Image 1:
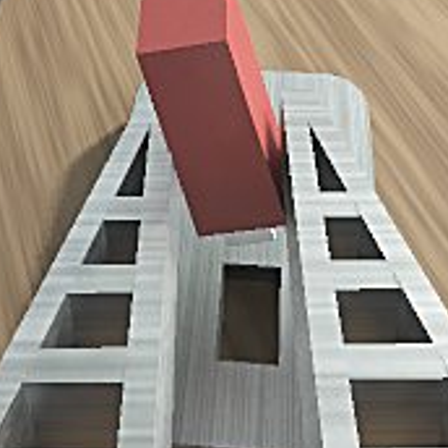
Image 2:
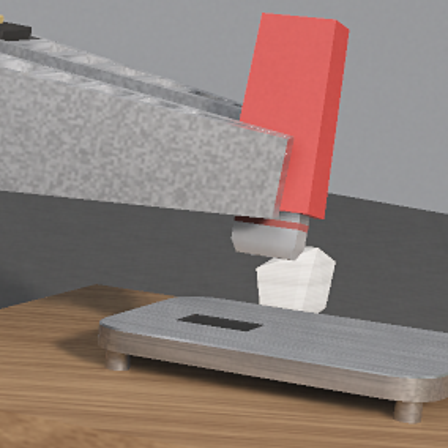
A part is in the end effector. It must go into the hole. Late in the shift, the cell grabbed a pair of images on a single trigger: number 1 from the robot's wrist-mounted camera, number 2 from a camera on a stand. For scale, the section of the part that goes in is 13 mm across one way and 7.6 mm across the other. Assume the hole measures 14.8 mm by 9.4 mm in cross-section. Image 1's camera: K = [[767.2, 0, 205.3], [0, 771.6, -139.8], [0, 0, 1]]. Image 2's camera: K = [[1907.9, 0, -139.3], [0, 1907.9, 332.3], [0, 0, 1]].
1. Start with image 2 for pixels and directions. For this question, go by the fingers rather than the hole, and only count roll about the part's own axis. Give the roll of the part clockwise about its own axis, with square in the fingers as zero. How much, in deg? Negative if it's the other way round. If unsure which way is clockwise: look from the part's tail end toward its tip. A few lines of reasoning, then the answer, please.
Across its tip, its midline runs from (240, 252) to (291, 260)
Square in the fingers, that would run from (240, 252) to (291, 260)
So it's rolled about 0°
Answer: 0

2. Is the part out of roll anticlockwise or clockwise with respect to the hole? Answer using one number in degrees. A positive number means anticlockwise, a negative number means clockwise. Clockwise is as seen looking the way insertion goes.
+6

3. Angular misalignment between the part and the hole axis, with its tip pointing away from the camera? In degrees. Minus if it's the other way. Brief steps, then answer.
If it were straight, the part would be seen about 82° from end-on
It's seen about 91° from end-on
Its tail end leans 91 - 82 = 9° further from the camera, so its tip points nearer to the camera
Answer: -9

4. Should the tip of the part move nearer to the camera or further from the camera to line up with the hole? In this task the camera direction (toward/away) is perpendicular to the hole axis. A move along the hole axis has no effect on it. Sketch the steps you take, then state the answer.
Image 2: tip at (265, 256), hole at (220, 322)
Image 1: tip at (251, 213), hole at (249, 311)
Let g be the gap along the axis, d the offset away from image 2's camera, and s the offset to the right in image 2
s ≈ 7.8 mm
In image 2 it looks 14.0 mm out along the axis: 0.98 g + 0.18 d = 14.0
In image 1 it looks 0.8 mm across the axis (right is positive): -0.96 d - 0.29 s = 0.8
Solving: g = 14.9 mm, d = -3.2 mm
Answer: Further

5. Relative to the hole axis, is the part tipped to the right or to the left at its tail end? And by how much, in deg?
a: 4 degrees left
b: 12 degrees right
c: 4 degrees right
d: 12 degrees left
c

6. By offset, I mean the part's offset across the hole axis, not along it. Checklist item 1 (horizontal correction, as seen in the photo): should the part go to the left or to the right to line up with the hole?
Left

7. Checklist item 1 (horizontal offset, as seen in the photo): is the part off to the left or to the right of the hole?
Right

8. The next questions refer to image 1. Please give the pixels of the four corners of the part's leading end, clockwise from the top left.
(232, 186), (268, 182), (272, 241), (234, 246)

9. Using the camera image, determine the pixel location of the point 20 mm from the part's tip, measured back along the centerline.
(226, 136)

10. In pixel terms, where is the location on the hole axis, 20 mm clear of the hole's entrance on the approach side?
(247, 246)

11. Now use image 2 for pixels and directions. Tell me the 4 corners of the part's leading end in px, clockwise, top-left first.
(236, 251), (287, 259), (295, 261), (244, 253)

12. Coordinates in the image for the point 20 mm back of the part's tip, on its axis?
(282, 157)

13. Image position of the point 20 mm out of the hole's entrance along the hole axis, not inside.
(228, 225)

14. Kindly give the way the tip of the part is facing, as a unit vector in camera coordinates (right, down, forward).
[-0.16, 0.99, 0.05]

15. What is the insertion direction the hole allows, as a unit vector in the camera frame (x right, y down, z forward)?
[-0.05, 0.98, 0.20]

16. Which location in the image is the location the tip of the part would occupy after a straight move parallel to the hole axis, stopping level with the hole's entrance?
(258, 328)

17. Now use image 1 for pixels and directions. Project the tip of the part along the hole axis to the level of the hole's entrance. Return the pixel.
(252, 261)
